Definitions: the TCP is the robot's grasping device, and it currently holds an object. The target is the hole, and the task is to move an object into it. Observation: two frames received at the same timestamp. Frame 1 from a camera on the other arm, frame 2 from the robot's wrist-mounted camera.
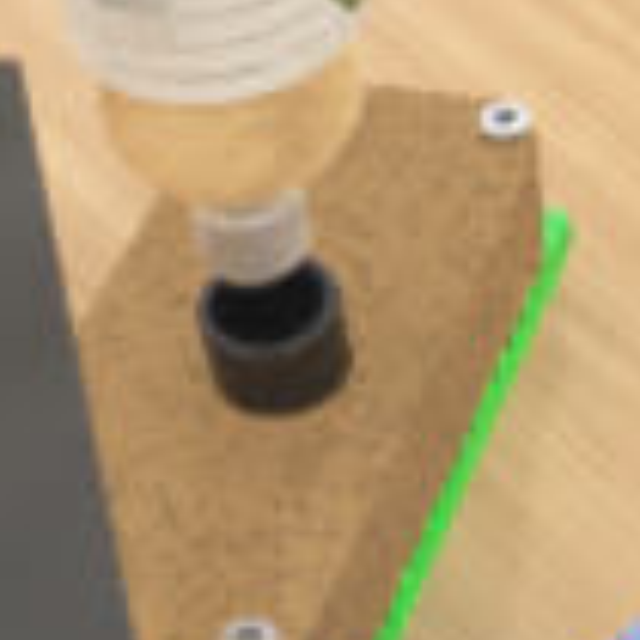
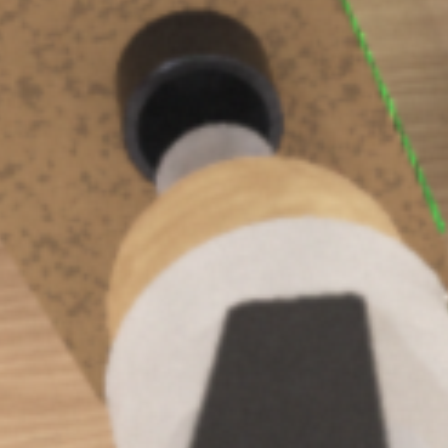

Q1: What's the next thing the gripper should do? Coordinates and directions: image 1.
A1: Swing the object's rear end 3° left, pivoting on its tip. Then push it straight in.
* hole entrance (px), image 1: (266, 300)
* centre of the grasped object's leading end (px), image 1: (253, 246)
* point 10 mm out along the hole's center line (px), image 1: (252, 242)
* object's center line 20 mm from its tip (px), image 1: (234, 121)
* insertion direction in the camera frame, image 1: [0.25, 0.66, 0.71]
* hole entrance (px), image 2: (203, 129)
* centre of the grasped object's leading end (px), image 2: (217, 177)
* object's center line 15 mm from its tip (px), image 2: (242, 248)
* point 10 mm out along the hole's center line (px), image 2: (213, 175)
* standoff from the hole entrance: 10.0 mm
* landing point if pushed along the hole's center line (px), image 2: (207, 131)
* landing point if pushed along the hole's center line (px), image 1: (267, 303)
